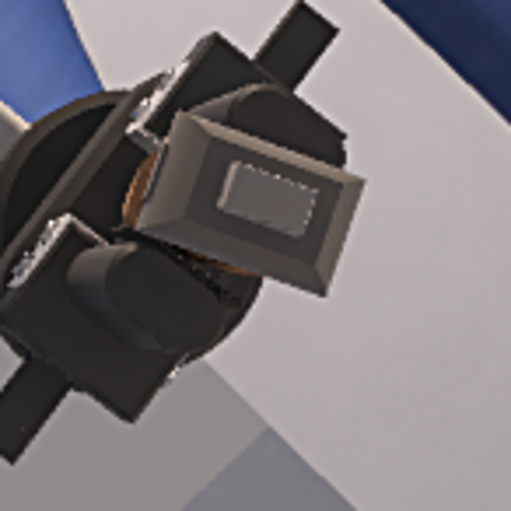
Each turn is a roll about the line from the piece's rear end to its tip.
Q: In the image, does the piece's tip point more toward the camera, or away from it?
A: toward
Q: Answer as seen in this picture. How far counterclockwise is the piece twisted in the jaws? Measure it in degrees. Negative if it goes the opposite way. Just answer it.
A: 18
